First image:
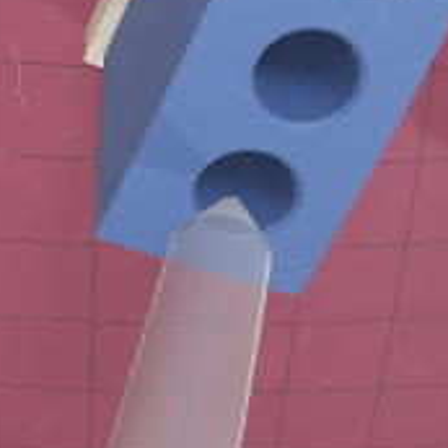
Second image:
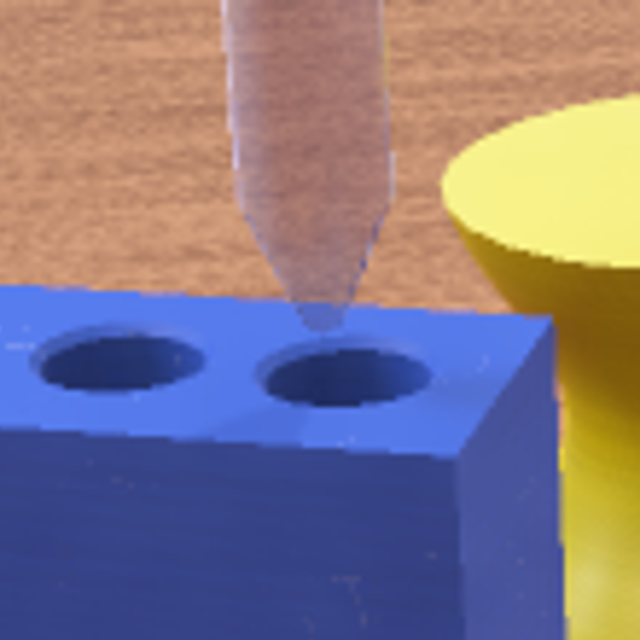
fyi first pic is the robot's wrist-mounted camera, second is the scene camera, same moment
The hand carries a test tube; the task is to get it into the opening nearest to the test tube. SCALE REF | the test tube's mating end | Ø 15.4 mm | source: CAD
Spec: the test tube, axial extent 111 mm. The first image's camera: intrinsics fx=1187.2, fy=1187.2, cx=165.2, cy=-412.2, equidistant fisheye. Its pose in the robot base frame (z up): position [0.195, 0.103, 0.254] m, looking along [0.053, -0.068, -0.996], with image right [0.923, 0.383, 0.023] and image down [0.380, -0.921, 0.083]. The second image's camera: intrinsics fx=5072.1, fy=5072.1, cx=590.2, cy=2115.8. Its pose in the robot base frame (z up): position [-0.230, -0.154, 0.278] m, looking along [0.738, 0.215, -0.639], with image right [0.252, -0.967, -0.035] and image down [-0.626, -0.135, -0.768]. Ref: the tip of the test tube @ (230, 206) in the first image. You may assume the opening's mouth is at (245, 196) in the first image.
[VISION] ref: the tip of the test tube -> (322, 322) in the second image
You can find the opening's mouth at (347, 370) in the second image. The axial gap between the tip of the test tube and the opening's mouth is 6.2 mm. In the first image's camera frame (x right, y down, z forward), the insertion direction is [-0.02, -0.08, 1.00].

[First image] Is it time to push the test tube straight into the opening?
No. Swing the test tube's rear end 11 degrees right, pivoting on its leading end. Move the test tube 2.6 mm right and 2.8 mm away from the camera. Then slide it straight in.
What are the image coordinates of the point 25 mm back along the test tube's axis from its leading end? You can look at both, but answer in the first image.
(209, 299)
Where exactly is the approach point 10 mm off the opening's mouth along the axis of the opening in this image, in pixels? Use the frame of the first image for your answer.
(250, 230)
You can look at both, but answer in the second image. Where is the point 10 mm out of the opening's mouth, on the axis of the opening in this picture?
(341, 272)
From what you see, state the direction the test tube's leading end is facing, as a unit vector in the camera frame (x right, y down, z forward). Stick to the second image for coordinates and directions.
[0.02, 0.64, 0.77]
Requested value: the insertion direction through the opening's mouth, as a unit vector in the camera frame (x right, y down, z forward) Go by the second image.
[0.04, 0.77, 0.64]
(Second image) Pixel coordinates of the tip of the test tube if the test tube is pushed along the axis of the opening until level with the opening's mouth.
(327, 383)
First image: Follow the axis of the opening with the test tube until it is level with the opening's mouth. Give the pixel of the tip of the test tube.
(227, 185)
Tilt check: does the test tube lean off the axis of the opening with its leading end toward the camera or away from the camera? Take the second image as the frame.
away
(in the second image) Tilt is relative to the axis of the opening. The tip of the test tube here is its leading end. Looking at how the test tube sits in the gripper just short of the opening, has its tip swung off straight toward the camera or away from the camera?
Its tip has swung 11° away from the camera.
